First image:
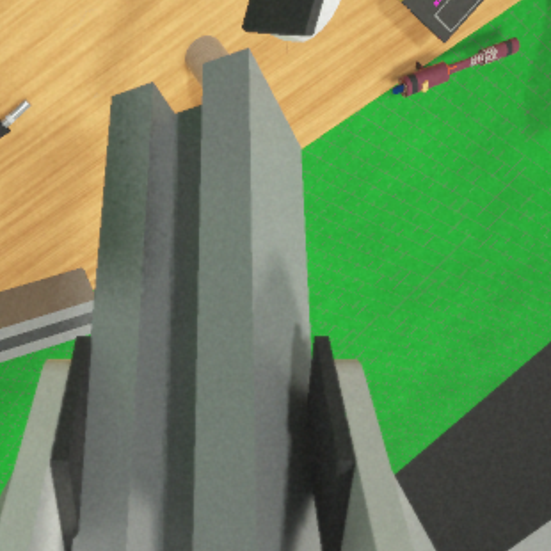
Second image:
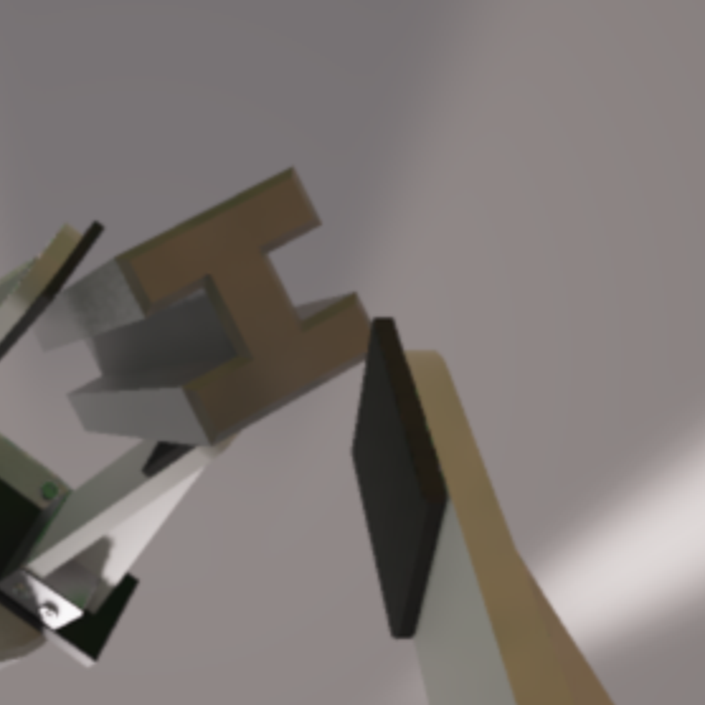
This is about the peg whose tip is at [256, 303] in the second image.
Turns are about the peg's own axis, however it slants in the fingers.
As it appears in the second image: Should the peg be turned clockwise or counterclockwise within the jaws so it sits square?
counterclockwise
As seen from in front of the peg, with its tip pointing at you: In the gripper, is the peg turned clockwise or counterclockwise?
clockwise
